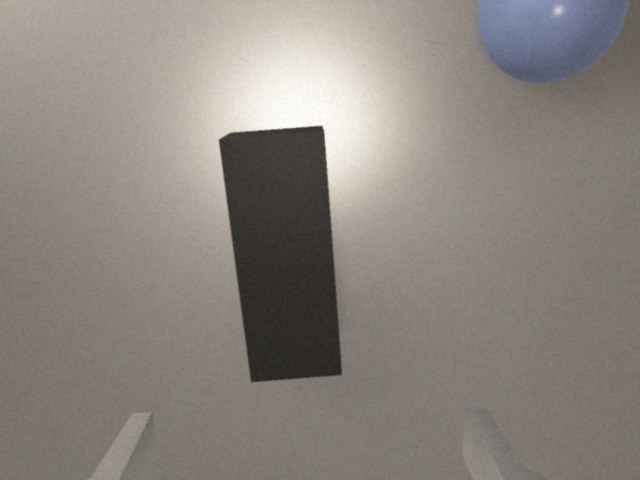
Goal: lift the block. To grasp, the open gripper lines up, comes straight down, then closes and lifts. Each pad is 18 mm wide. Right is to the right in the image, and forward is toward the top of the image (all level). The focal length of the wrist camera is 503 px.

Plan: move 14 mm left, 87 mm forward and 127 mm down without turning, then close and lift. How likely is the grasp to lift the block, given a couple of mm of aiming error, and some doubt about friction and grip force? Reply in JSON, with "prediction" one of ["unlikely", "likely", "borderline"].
{"prediction": "likely"}
